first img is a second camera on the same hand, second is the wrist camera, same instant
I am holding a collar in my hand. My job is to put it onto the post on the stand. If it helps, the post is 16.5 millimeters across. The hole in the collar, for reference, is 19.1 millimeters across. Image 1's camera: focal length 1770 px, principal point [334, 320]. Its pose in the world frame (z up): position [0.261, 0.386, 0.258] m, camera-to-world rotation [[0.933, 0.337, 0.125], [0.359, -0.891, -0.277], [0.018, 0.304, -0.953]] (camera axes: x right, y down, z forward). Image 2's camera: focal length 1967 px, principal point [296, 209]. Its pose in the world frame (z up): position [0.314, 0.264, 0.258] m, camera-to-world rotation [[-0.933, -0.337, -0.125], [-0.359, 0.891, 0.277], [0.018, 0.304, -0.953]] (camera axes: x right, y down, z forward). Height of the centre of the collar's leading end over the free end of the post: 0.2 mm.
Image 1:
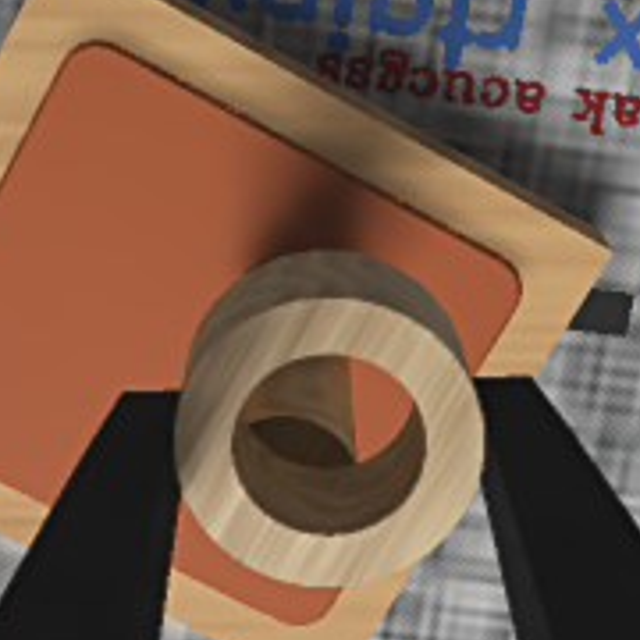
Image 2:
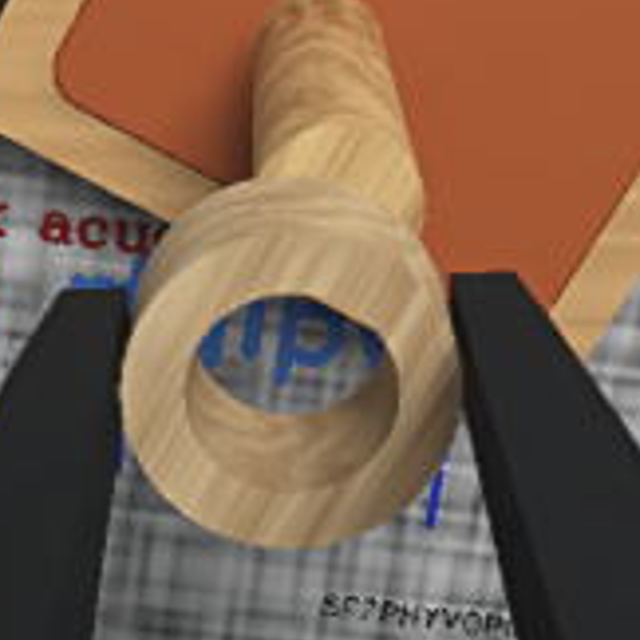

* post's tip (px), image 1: [283, 486]
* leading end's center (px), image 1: [326, 385]
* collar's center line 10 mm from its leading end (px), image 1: [327, 419]
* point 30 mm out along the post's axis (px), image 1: [280, 614]
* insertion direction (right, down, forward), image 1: [-0.02, -0.30, 0.95]
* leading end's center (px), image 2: [289, 323]
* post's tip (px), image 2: [338, 207]
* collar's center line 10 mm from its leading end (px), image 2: [291, 363]
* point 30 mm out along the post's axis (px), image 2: [352, 320]
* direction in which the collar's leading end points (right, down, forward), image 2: [-0.02, -0.30, 0.95]
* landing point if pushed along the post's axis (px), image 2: [289, 323]
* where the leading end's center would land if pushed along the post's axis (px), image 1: [326, 385]
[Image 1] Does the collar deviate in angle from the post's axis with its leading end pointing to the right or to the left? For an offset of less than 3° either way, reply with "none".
none
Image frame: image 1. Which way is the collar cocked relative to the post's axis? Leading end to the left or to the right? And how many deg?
left, 0.2°
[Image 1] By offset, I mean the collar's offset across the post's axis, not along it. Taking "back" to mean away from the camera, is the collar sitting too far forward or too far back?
too far forward
